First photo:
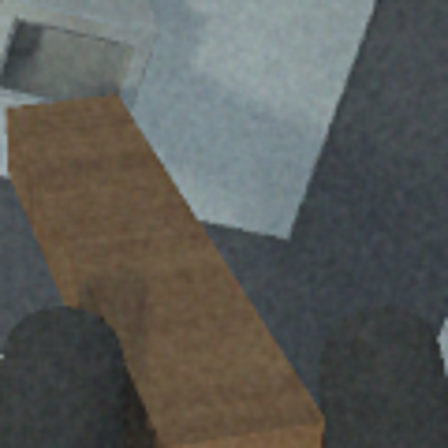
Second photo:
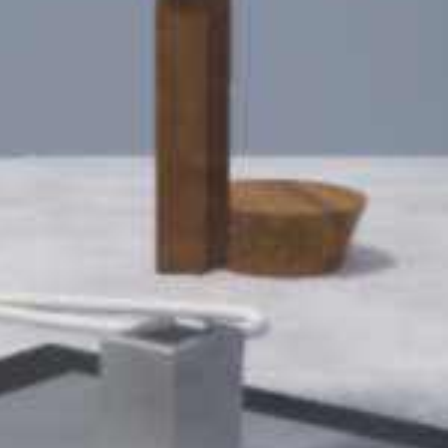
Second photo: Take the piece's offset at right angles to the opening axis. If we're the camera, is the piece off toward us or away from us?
toward us

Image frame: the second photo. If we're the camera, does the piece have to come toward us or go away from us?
away from us

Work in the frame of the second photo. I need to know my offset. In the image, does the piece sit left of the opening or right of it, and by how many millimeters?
Right of it, 3.2 mm

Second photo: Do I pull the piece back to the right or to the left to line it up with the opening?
left

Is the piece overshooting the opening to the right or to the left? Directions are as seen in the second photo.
right

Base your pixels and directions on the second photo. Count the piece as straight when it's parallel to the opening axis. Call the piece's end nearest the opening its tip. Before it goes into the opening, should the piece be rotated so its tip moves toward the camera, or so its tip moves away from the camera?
It should be rotated so its tip moves away from the camera.
